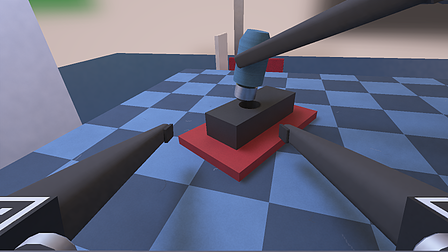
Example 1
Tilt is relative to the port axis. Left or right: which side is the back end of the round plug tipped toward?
Right
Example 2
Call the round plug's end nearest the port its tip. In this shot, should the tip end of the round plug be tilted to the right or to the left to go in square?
It should be tilted to the right.
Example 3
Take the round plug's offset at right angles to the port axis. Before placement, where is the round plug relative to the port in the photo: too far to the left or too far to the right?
It's too far to the left.
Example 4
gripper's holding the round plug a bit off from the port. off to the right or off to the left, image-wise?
to the left
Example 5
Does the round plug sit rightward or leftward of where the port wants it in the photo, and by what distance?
Leftward, 4 mm
